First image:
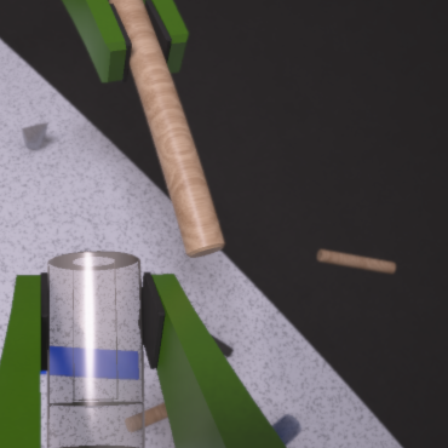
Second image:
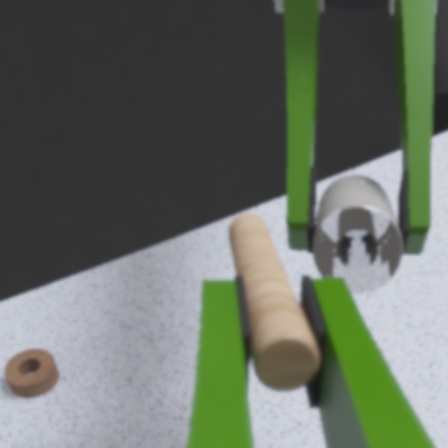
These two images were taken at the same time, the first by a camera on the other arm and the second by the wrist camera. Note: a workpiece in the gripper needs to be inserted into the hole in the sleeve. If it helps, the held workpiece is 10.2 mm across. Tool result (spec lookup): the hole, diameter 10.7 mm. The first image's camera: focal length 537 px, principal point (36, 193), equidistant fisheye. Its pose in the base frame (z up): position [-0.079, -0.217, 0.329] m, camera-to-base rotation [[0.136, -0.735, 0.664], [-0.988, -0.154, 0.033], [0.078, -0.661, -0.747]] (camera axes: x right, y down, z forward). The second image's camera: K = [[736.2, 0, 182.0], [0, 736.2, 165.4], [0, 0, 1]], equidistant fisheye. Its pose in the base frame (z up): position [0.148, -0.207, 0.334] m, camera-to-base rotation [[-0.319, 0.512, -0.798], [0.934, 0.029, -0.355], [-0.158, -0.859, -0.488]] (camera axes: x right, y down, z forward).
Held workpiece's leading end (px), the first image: (206, 252)
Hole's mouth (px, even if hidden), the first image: (93, 261)
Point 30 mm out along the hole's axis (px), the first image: (90, 152)
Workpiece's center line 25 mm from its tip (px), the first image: (180, 162)
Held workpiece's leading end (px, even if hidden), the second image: (247, 231)
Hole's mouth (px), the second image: (357, 250)
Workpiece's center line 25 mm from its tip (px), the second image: (255, 259)
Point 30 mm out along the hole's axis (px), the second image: (360, 287)
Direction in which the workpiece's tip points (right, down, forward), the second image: [0.01, -0.16, 0.99]
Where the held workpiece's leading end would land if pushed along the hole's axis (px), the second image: (248, 230)
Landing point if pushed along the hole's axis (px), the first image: (206, 256)

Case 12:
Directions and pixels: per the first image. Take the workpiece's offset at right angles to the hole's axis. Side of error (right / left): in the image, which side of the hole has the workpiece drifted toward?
Right

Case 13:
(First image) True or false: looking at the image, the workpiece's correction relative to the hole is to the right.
False

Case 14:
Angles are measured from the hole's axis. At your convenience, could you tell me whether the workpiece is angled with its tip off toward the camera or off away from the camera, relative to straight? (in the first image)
Away
